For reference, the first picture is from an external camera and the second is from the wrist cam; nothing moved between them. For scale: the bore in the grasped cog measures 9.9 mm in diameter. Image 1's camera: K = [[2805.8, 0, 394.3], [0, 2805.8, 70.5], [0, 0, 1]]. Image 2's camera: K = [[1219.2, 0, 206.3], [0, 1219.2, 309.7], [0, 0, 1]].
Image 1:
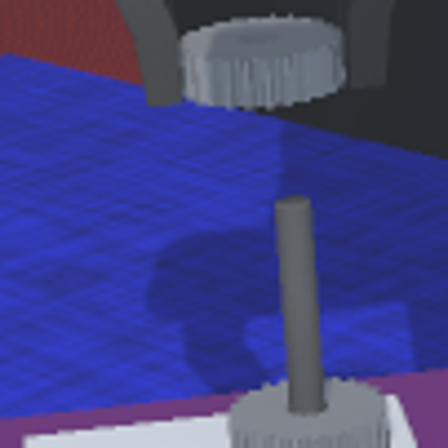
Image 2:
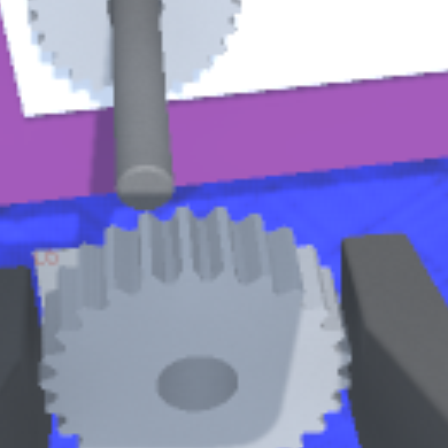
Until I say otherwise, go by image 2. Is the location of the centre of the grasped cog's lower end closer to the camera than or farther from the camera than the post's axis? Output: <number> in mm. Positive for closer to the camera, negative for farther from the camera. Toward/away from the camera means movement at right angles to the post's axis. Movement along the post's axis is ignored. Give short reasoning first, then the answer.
Image 2: leading end at (191, 320), post at (145, 190)
Image 1: leading end at (262, 84), post at (292, 201)
Let g be the gap along the axis, d the offset away from image 2's camera, and s the offset to the right in image 2
s ≈ 4.9 mm
In image 2 it looks 16.6 mm out along the axis: 0.62 g + 0.78 d - 0.02 s = 16.6
In image 1 it looks 26.6 mm out along the axis: 0.95 g + 0.32 d - 0.02 s = 26.6
Solving: g = 28.5 mm, d = -1.3 mm
Answer: 1.3
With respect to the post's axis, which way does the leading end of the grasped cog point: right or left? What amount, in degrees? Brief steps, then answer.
Leading end at (191, 320)
10 mm back along its center line: (196, 379)
If it were straight, that would be at (196, 379)
The difference has a component of 0.0 px left
At about 8.31 px/mm, that's 0.0 / 8.31 = 0.0 mm
Its back end leans asin(0.0 / 10) = 0° that way
Answer: 0°
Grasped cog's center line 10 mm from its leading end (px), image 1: (259, 41)
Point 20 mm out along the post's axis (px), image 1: (286, 117)
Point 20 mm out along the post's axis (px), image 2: (150, 285)
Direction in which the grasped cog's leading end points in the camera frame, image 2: [-0.07, -0.70, 0.71]
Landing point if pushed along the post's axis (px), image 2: (178, 180)
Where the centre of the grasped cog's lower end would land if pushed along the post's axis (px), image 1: (271, 205)
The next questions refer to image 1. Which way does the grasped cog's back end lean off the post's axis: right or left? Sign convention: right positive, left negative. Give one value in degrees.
0
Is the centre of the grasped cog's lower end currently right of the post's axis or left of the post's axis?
Left
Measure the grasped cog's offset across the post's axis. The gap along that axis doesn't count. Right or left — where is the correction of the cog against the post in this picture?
Right
